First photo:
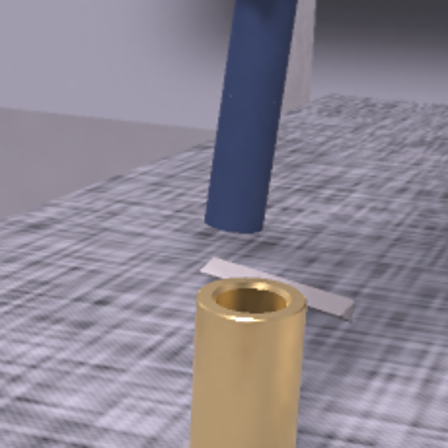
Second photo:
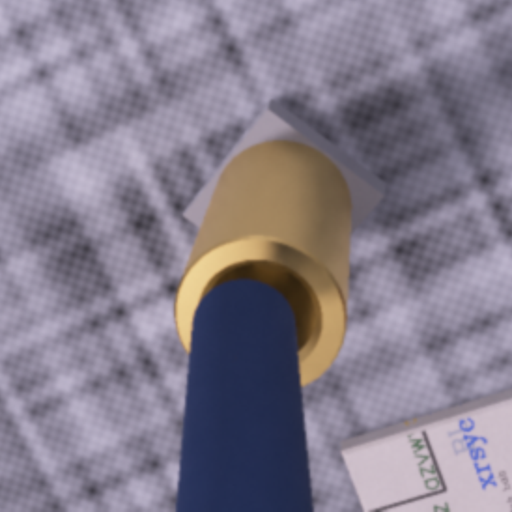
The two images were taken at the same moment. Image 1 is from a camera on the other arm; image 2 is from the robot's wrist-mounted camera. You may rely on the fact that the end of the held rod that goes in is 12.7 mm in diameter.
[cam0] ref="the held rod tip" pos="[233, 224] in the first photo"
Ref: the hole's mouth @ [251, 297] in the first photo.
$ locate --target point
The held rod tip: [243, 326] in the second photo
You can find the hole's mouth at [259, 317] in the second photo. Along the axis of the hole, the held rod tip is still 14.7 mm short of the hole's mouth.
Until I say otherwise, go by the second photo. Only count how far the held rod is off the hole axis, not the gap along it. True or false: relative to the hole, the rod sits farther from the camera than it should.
False

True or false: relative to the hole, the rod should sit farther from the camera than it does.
True

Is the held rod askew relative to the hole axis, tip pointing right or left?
Left

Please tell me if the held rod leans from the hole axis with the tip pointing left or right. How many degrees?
6° left

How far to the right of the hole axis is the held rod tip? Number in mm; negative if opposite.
-2
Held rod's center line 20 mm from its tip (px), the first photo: [247, 133]
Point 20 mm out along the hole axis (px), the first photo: [257, 208]
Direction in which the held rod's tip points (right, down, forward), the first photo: [-0.16, 0.96, 0.22]
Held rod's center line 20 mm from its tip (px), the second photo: [244, 419]
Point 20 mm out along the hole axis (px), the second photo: [243, 395]
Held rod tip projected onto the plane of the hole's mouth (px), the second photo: [255, 275]
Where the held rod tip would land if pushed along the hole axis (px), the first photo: [230, 288]
